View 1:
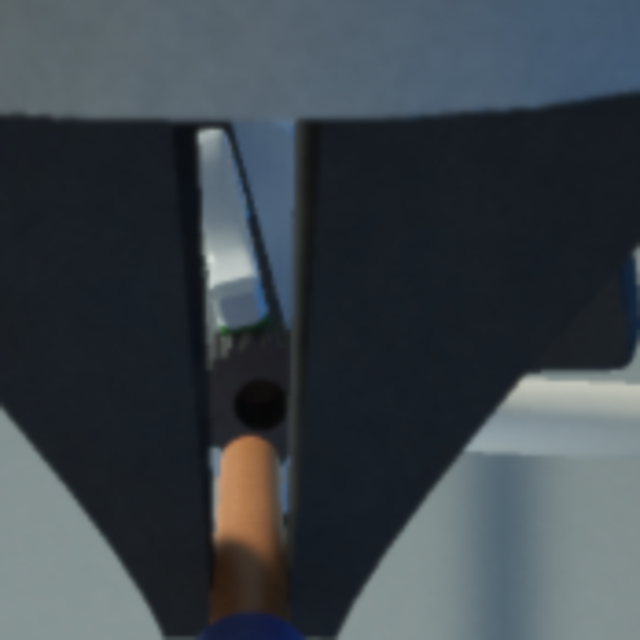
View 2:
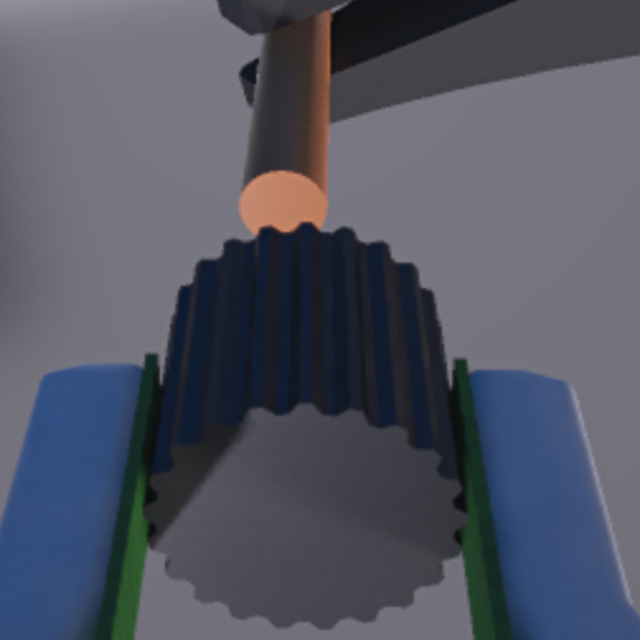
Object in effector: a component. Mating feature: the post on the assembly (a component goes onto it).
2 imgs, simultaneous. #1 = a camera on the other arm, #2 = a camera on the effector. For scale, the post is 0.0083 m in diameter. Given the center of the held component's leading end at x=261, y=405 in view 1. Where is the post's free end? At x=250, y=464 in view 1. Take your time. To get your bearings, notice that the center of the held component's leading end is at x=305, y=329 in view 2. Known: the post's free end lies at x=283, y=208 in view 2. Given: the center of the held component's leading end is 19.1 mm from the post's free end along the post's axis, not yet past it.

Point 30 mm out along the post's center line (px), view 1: x=249, y=405
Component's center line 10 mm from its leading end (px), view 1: x=258, y=387
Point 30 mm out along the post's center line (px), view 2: x=263, y=464
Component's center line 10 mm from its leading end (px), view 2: x=305, y=432
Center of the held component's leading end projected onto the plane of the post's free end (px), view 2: x=311, y=187
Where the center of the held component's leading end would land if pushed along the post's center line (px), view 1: x=262, y=443
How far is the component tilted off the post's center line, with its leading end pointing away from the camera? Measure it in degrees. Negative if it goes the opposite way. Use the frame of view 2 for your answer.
-1.3
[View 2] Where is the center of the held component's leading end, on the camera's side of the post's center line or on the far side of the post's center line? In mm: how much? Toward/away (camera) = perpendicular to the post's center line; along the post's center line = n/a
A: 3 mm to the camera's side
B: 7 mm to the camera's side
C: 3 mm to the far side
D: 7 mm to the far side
A
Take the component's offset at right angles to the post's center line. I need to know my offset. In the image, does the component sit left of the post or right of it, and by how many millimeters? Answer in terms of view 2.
Right of it, 3 mm
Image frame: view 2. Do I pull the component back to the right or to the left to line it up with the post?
left
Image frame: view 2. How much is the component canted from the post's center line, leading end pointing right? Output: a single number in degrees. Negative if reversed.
-1.5
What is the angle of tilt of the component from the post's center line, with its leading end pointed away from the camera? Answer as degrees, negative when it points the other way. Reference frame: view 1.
1.1
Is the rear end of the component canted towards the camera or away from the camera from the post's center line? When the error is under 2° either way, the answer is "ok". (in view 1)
ok
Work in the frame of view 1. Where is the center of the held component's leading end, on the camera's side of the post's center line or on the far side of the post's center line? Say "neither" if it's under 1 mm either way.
Camera's side
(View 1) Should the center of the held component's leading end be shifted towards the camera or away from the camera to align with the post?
Away
